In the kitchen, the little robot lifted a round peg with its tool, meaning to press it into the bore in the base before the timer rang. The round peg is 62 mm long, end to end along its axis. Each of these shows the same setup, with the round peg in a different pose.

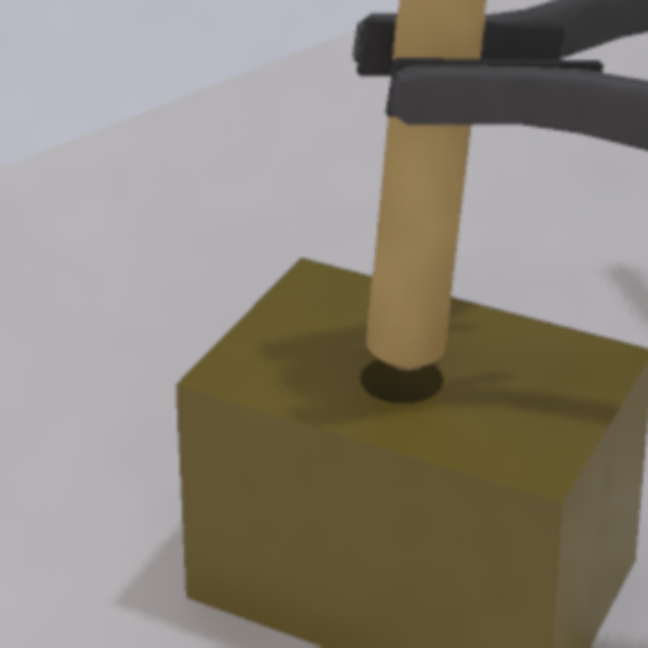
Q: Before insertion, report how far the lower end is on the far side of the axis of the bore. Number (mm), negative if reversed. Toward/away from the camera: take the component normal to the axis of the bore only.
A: 3
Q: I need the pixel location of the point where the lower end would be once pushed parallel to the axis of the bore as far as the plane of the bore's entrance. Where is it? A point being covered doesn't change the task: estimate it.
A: (404, 367)
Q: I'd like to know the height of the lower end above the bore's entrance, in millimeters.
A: 2

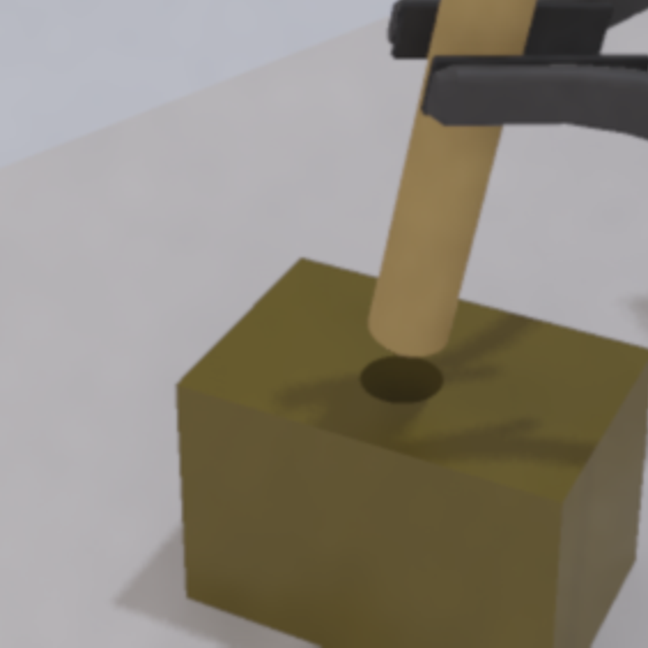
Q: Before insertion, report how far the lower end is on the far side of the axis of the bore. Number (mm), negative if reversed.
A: -3
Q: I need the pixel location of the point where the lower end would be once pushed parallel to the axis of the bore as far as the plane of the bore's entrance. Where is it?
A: (405, 391)
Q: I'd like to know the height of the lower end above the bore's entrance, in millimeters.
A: 9

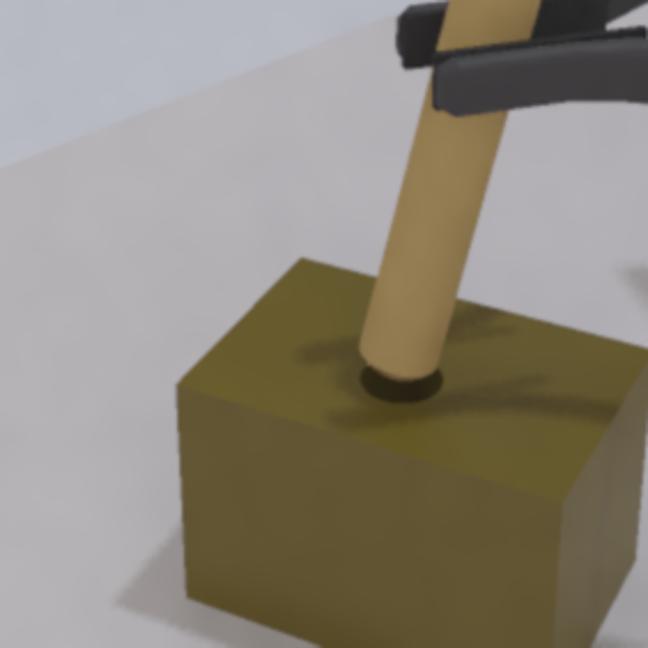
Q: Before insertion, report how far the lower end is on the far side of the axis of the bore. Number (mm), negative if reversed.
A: -1
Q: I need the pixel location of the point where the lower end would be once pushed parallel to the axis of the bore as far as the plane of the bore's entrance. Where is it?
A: (395, 384)
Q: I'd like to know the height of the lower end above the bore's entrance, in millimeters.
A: 3

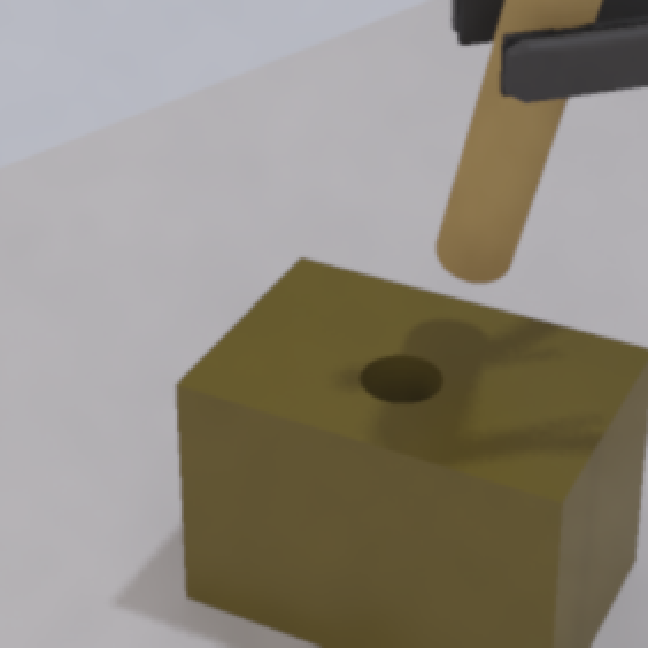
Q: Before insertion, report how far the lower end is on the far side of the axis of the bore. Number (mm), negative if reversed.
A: 12
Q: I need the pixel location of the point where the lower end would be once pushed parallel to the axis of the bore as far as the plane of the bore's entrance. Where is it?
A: (468, 336)
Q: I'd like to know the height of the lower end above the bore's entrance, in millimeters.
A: 13

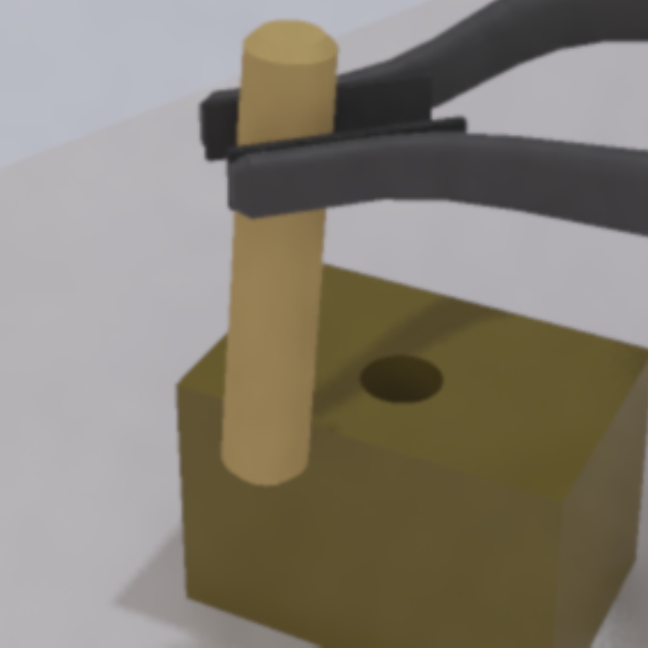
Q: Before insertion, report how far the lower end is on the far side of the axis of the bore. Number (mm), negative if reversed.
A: -23
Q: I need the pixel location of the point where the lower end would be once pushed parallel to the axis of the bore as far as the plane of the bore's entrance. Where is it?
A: (264, 480)
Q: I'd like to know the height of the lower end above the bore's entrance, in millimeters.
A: 2
